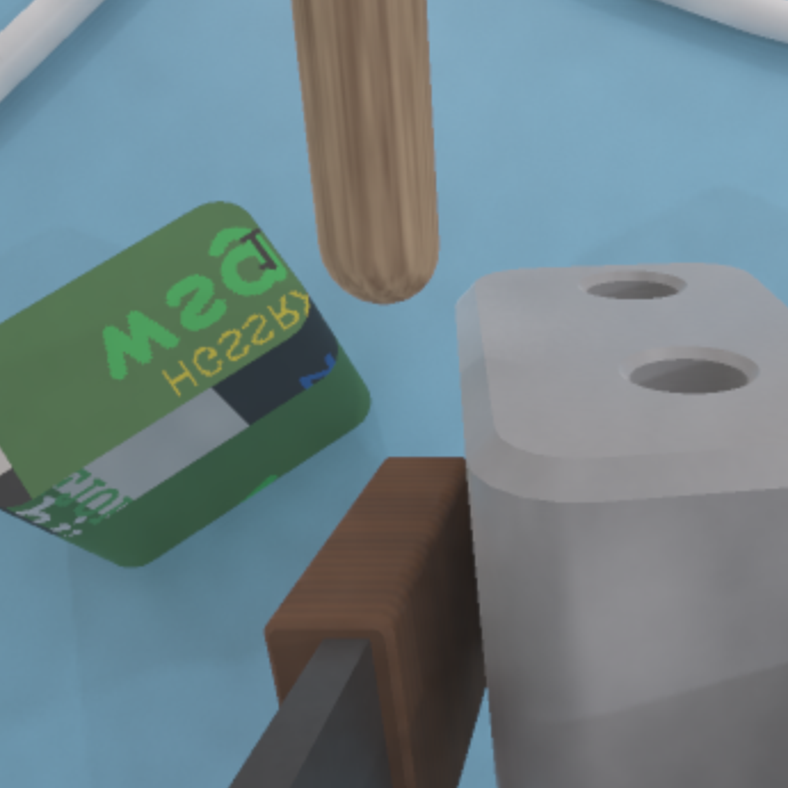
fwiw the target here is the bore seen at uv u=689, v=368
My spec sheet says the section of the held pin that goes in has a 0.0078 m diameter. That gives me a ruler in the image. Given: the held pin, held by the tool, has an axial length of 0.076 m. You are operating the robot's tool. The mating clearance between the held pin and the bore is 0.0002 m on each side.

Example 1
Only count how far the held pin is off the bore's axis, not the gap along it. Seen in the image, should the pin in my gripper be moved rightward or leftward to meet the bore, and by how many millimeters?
Rightward, 20 mm
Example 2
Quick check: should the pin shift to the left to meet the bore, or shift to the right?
It should shift to the right.
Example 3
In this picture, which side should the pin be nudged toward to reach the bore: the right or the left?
It should be nudged toward the right.
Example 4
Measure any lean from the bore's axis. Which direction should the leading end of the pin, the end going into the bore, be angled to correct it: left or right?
right
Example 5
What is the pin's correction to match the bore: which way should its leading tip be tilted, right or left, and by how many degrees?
Right, 2 degrees
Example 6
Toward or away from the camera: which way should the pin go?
Toward the camera
